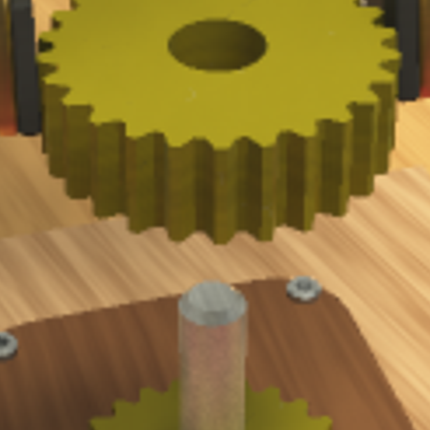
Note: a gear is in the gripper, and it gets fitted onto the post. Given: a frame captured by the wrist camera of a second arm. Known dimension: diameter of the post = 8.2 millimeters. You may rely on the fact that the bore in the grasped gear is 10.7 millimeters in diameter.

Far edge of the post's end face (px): [212, 281]
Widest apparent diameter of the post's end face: 47 px
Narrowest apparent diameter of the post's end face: 30 px
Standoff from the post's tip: 26.8 mm
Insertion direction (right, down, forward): [0.02, 0.85, 0.53]
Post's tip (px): [212, 296]
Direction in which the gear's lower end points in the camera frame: [0.02, 0.85, 0.53]

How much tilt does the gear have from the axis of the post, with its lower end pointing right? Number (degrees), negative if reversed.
0.0
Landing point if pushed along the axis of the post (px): [216, 323]

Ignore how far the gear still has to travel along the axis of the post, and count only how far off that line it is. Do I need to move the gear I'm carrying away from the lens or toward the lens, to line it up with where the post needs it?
I need to move it away from the lens.
